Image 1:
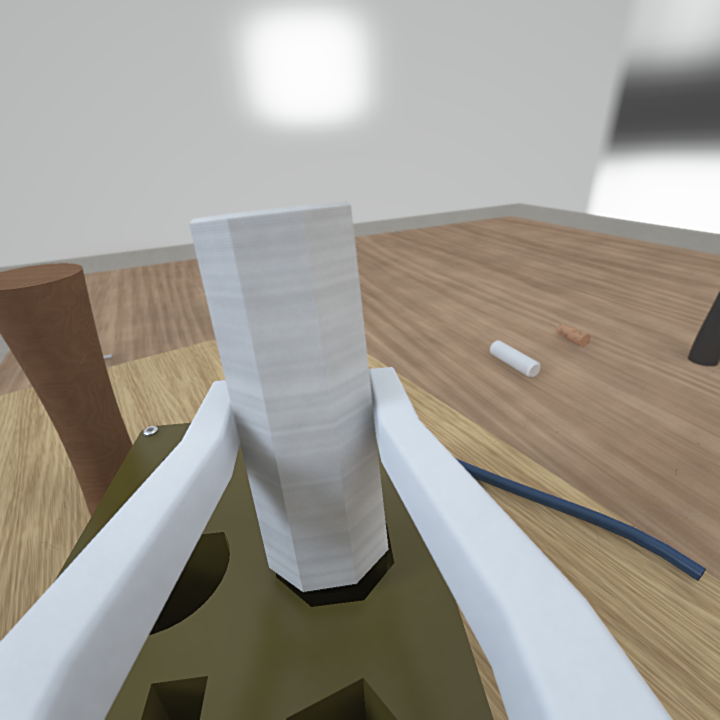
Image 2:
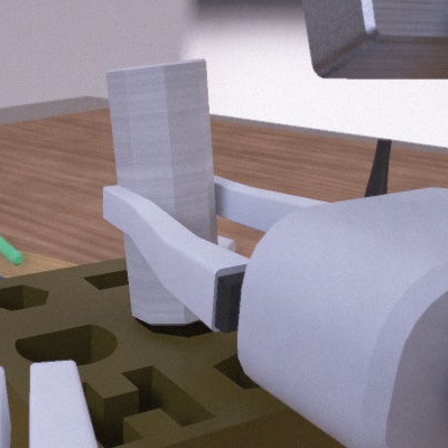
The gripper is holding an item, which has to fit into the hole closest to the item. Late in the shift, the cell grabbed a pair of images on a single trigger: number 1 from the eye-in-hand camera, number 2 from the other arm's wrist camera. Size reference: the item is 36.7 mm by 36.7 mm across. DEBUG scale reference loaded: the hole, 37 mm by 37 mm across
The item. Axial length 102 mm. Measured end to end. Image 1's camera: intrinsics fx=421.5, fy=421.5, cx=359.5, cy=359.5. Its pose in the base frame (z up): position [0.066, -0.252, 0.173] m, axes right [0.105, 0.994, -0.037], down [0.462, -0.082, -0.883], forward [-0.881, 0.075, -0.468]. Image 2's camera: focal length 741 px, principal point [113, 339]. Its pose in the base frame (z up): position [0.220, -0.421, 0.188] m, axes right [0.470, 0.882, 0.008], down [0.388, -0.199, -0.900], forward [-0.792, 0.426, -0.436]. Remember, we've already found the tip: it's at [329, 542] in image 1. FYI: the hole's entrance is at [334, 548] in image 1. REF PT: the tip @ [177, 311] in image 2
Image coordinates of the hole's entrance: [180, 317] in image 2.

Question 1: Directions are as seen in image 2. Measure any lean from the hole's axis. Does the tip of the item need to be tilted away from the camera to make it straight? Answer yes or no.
yes
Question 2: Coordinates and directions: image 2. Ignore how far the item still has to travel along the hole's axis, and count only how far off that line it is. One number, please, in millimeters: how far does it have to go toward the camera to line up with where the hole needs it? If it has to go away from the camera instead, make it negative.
-0.8 mm
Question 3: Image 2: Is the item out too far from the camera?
No
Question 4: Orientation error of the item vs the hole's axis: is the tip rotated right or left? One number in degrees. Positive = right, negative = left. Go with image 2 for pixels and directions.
7
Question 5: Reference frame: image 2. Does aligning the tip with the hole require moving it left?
no
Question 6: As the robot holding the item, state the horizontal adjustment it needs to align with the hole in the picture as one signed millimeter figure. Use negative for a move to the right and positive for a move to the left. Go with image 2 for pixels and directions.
-1.3 mm
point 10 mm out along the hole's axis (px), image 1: [332, 527]
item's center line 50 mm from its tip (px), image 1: [305, 403]
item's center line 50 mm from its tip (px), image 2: [167, 197]
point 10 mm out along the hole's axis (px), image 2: [181, 296]
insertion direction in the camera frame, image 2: [-0.01, 0.90, 0.44]
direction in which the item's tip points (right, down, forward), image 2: [0.11, 0.94, 0.34]
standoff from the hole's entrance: 3.1 mm
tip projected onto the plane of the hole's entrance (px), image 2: [177, 318]
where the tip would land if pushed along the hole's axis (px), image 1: [329, 549]
